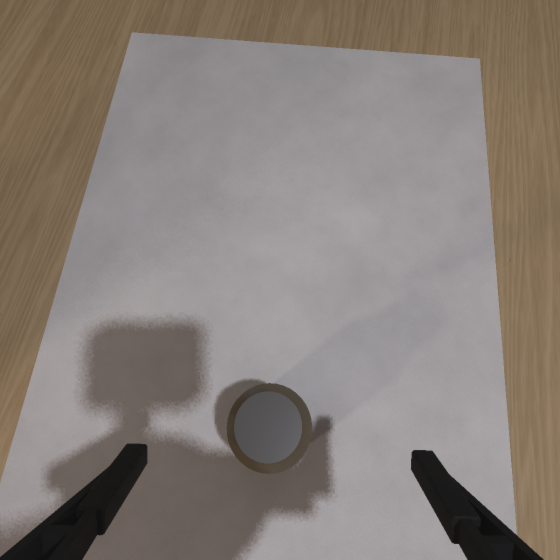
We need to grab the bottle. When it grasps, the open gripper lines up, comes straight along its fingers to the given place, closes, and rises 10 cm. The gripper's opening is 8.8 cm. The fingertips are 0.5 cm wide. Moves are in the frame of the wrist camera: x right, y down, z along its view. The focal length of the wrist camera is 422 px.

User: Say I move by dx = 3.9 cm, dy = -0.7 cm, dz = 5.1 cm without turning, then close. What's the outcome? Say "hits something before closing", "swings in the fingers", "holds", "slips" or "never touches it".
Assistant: hits something before closing
